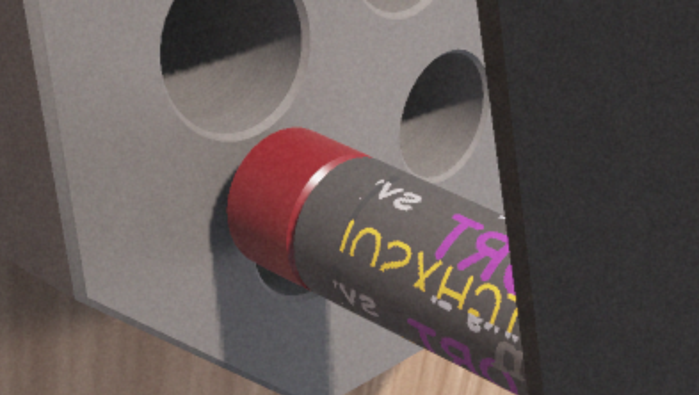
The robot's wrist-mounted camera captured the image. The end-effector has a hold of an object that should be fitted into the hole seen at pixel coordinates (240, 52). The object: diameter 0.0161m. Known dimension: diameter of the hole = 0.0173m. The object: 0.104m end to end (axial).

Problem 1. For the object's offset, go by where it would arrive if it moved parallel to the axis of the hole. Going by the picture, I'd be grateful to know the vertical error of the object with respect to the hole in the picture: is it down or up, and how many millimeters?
Down, 12 mm

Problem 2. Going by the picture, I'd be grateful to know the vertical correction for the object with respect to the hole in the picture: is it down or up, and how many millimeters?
Up, 12 mm

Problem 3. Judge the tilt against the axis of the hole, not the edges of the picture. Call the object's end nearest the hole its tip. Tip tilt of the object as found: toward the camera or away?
As found, the tip is tilted 1.7° away from the camera.

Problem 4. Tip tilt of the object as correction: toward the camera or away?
As correction, the tip should be tilted 1.7° toward the camera.

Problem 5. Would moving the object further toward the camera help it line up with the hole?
Yes

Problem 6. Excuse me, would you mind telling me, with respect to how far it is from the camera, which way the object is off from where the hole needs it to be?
Too far from the camera

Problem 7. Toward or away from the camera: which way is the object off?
Away from the camera

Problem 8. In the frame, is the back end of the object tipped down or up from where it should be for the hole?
up

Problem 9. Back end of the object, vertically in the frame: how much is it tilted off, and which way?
1.6°, up

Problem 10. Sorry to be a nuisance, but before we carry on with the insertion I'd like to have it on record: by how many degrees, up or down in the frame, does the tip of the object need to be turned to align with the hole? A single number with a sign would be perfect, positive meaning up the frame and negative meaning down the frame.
+1.6°
